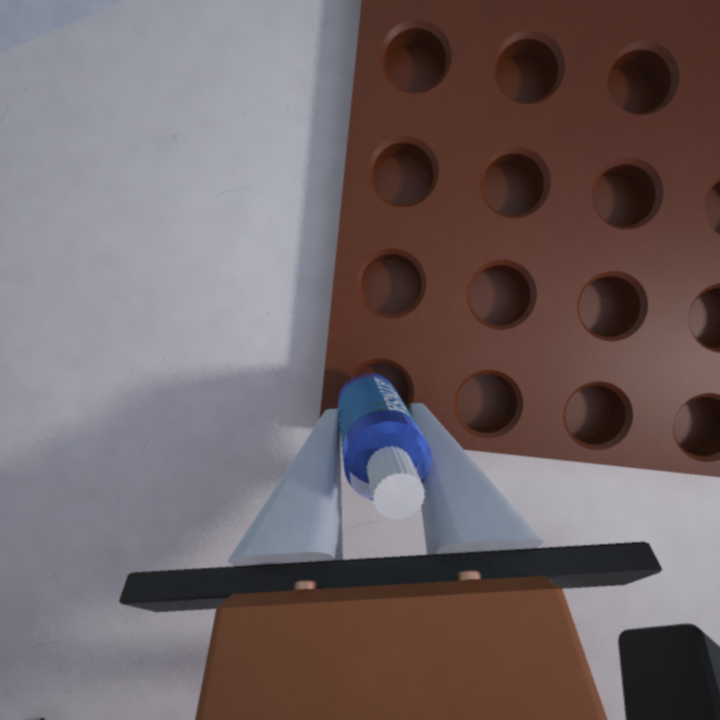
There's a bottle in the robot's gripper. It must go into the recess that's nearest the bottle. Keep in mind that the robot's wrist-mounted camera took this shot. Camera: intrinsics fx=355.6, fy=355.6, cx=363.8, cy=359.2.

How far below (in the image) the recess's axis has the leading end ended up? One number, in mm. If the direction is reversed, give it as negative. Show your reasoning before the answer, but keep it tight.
Leading end at (367, 400), recess at (379, 392)
Gap along the axis ≈ 8.6 mm
Pushed straight in, it lands at (367, 396)
Its miss has a component of 4.3 px toward the bottom of the picture
Scale that way ≈ 2.51 px/mm
Offset = 4.3 / 2.51 = 1.7 mm
So: 1.7
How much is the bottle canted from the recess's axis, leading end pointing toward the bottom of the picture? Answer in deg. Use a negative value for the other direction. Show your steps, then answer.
Leading end at (367, 400)
50 mm back along its center line: (390, 471)
If it were straight, that would be at (365, 433)
The difference has a component of 39.4 px toward the bottom of the picture
At about 4.22 px/mm, that's 39.4 / 4.22 = 9.3 mm
Its back end leans asin(9.3 / 50) = 11° that way, so its leading end points toward the top of the picture
So: -11
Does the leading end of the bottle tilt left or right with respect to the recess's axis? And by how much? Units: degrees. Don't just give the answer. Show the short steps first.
Leading end at (367, 400)
50 mm back along its center line: (390, 471)
If it were straight, that would be at (365, 433)
The difference has a component of 25.0 px right
At about 4.27 px/mm, that's 25.0 / 4.27 = 5.9 mm
Its back end leans asin(5.9 / 50) = 7° that way, so its leading end points left
So: left, 7 degrees
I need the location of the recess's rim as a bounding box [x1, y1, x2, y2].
[349, 362, 409, 422]
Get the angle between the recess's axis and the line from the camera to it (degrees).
8 degrees
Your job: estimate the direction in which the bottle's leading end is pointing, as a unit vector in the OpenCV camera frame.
[-0.10, -0.22, 0.97]
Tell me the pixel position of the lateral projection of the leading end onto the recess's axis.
(380, 395)
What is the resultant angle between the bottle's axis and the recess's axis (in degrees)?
13 degrees
